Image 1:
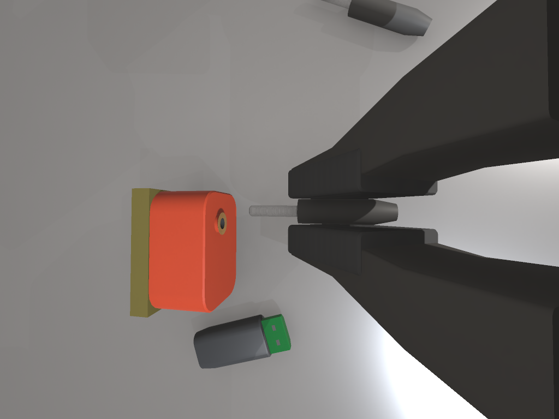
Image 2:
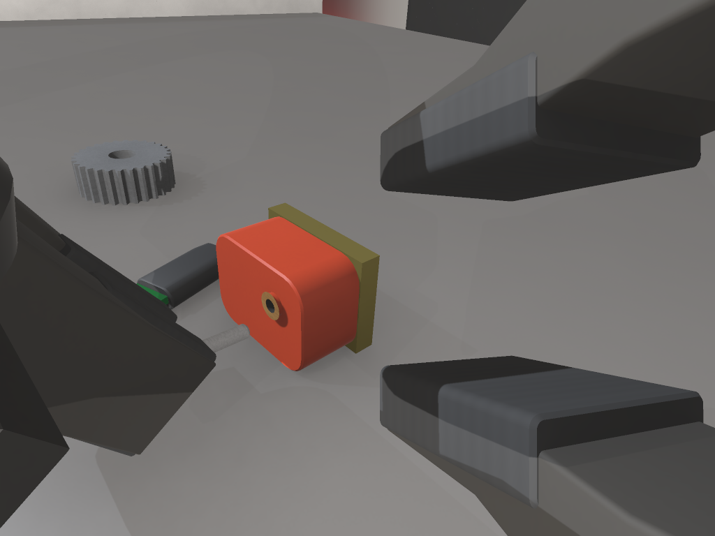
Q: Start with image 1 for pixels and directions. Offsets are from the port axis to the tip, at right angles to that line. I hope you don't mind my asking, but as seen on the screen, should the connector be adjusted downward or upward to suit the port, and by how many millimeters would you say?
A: Downward, 5 mm
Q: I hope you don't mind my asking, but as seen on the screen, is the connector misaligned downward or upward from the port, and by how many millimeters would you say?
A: Upward, 5 mm
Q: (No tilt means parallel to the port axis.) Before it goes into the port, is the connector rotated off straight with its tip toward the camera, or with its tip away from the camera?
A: It's rotated with its tip away from the camera.
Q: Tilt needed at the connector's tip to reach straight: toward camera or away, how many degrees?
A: Toward, 2°
